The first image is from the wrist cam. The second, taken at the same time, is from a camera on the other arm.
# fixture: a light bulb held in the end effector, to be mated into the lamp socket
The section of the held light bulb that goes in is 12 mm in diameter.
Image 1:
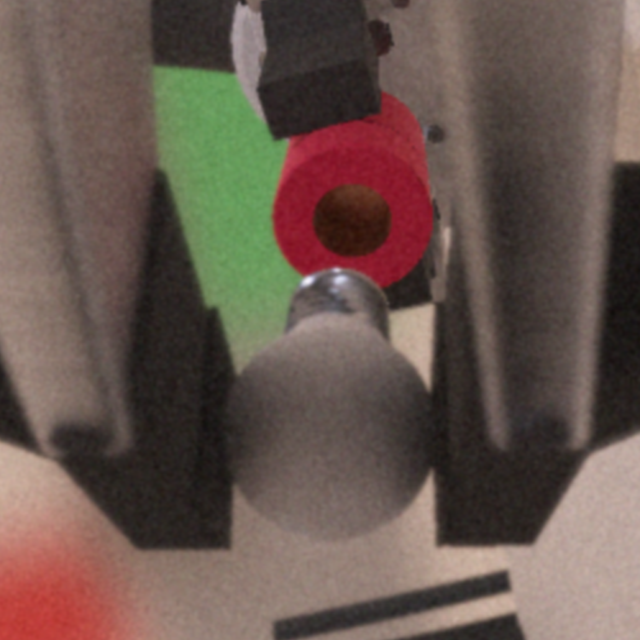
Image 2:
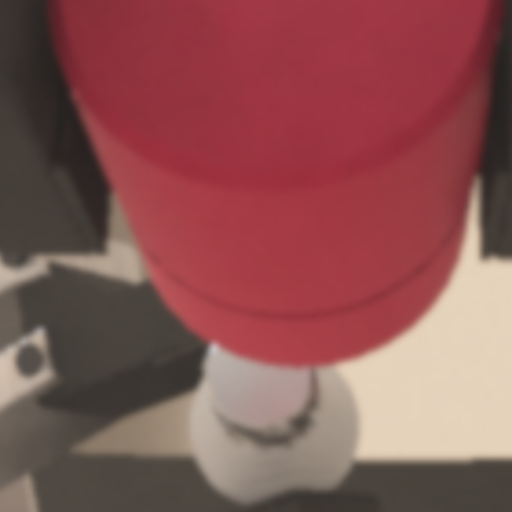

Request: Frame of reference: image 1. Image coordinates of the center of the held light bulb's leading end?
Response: (338, 312)
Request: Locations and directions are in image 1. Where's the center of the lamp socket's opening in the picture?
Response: (352, 221)
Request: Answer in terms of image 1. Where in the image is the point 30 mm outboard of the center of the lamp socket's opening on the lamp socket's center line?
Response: (346, 307)
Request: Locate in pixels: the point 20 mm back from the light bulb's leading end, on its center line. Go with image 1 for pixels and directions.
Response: (332, 404)
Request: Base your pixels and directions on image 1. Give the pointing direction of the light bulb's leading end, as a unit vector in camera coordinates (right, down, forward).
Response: [-0.02, -0.51, 0.86]
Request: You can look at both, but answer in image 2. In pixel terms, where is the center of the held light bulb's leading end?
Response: (259, 373)
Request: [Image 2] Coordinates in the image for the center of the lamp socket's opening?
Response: (302, 209)
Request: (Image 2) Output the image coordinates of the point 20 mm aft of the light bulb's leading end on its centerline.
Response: (272, 416)
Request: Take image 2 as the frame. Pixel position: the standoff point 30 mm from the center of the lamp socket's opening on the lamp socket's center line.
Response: (316, 322)
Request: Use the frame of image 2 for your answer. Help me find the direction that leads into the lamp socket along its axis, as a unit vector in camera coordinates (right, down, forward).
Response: [0.01, -0.47, -0.88]
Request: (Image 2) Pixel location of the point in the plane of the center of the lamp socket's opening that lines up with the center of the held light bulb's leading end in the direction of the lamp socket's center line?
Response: (217, 225)
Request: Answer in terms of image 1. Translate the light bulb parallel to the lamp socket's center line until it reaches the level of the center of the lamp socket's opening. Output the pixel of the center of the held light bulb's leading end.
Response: (349, 181)
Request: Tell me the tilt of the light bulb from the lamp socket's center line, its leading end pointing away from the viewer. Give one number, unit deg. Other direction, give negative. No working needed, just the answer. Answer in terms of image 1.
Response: 0
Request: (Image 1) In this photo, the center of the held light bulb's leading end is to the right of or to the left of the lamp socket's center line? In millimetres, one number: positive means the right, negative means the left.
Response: -0.9
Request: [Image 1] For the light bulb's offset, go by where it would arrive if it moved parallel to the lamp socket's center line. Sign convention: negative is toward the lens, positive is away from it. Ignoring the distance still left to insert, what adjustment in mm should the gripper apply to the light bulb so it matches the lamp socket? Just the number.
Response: 6.5
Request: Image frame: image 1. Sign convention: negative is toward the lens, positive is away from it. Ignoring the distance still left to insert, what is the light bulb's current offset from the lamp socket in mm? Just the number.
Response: -6.5
